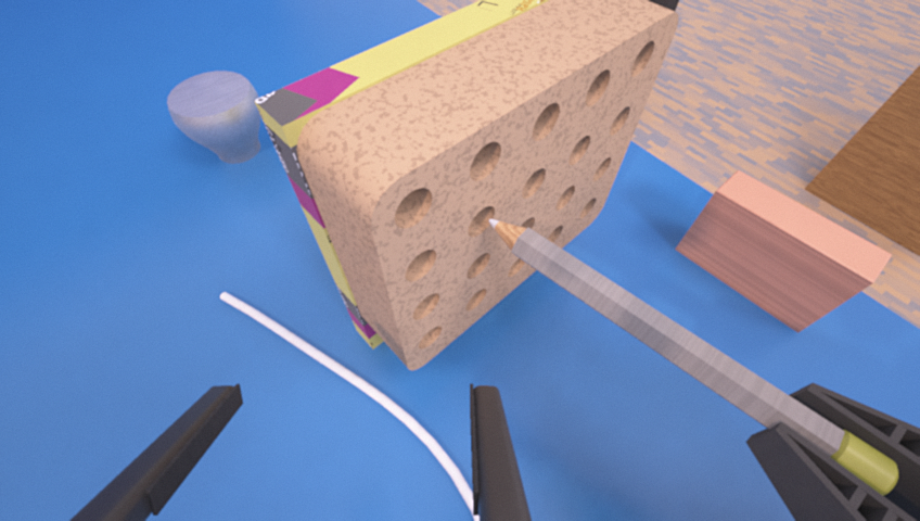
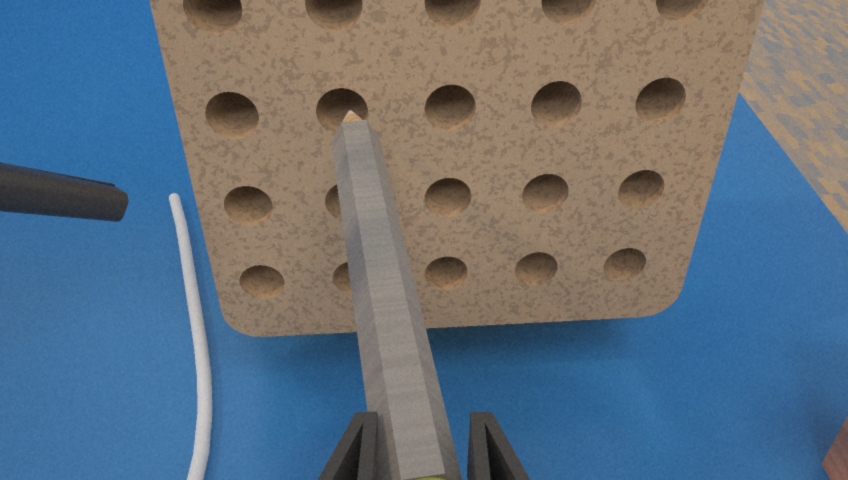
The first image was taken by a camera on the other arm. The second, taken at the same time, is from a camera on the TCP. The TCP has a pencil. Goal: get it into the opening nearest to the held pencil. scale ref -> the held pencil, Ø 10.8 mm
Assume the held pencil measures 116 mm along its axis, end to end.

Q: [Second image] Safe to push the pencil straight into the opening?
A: No. Swing the pencil's rear end 5° to the left, pivoting on its leading end. Move the pencil 2 mm to the left and 1 mm further from the camera. Then push it straight in.

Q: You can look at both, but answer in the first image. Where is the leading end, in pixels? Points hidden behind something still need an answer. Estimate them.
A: [489, 220]

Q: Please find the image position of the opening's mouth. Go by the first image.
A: [481, 221]

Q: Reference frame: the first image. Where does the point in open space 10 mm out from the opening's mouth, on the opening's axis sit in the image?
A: [503, 239]

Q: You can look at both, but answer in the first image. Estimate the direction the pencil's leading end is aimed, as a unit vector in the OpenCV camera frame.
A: [-0.74, -0.55, 0.38]

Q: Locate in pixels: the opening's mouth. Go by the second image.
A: [342, 112]

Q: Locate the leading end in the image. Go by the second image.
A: [350, 112]

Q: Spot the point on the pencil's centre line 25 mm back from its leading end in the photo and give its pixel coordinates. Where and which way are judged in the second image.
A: [360, 167]

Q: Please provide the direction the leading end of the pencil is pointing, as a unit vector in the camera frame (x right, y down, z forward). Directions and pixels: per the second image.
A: [-0.17, -0.60, 0.78]

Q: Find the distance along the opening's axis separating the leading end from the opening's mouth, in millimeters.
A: 2 mm

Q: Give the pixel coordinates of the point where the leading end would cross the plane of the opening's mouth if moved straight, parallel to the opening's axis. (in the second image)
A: [350, 109]

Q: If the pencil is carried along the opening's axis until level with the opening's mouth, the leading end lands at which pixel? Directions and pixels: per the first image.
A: [486, 217]

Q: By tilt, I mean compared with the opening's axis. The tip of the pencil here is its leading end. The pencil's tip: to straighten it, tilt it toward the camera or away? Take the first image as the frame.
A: Away, by 3°.

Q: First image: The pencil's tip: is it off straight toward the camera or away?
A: Toward, by 3°.
